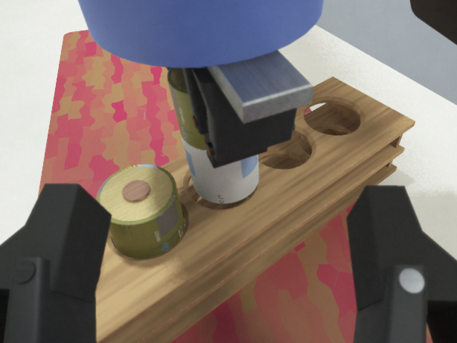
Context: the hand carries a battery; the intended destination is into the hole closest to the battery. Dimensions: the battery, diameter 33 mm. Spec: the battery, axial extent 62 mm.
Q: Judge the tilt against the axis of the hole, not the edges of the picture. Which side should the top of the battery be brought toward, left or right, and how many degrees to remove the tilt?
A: Right, 3°
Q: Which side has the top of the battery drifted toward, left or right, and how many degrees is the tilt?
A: Left, 3°
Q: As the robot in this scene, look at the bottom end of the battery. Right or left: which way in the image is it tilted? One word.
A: right
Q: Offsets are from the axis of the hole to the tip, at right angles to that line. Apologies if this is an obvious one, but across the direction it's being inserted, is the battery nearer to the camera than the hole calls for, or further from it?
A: nearer
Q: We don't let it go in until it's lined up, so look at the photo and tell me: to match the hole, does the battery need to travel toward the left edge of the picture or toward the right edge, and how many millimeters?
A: Toward the left edge, 2.8 mm
